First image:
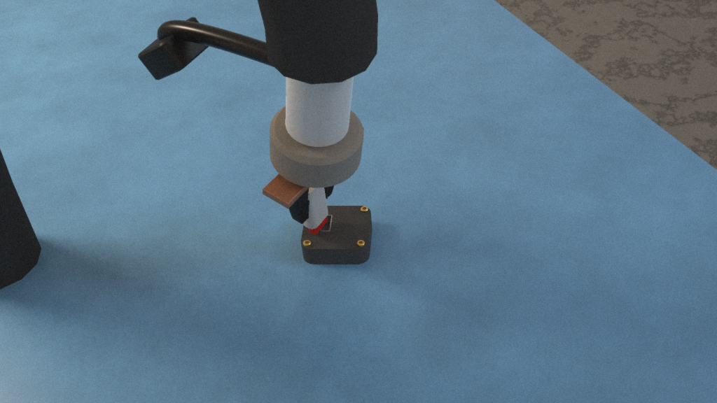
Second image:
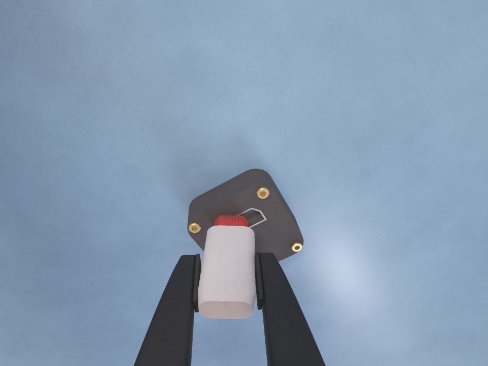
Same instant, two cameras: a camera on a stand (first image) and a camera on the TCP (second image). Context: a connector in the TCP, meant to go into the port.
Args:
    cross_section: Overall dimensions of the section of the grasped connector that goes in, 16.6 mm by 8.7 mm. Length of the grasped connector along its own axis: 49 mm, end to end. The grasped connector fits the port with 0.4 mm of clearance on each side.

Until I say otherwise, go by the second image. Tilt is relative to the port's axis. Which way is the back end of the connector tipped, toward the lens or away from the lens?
Away from the lens
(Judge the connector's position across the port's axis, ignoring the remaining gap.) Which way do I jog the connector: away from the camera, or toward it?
away
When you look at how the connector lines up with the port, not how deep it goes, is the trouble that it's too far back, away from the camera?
No
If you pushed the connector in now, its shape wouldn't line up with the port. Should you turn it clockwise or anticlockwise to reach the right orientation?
Turn it anticlockwise.
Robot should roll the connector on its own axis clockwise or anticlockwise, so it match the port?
anticlockwise
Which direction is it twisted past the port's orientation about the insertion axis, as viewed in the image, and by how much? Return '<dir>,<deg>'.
clockwise,30
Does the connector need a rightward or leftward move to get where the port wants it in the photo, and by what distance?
Rightward, 7.2 mm
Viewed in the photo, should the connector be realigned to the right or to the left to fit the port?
Right
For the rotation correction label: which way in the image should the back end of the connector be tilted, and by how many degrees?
Right, 7°
